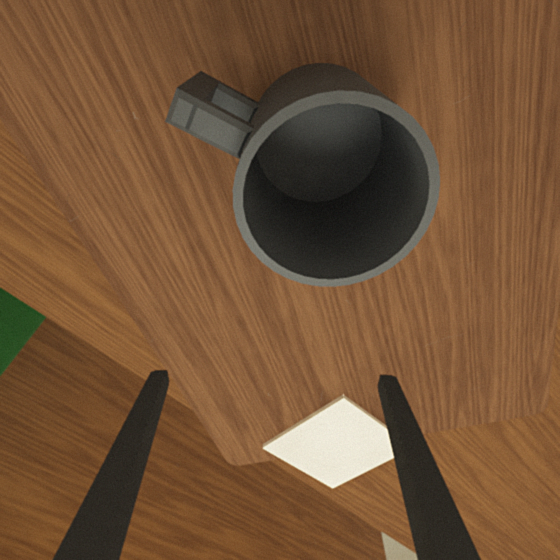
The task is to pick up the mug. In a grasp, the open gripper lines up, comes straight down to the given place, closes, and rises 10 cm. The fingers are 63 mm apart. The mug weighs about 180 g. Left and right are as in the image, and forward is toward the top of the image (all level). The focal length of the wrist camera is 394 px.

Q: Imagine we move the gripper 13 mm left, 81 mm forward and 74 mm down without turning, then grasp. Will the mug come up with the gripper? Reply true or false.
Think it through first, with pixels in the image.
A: Open fingertips: (145, 46) and (330, 51)
Their height above the table: 55 mm
Way in: clear.
Between the pads: nothing. They close 5 mm to the side of it.
Answer: false

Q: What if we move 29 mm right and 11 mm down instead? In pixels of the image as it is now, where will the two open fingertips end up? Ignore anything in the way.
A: (265, 350) and (460, 354)

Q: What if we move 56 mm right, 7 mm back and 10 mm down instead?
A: (349, 367) and (539, 371)

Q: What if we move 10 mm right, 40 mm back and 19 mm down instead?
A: (221, 410) and (380, 413)

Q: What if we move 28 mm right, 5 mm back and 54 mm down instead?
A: (268, 286) and (418, 289)

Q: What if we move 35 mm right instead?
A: (285, 376) and (494, 380)

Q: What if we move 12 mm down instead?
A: (177, 348) and (371, 352)

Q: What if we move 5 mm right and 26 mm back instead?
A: (196, 430) and (383, 434)
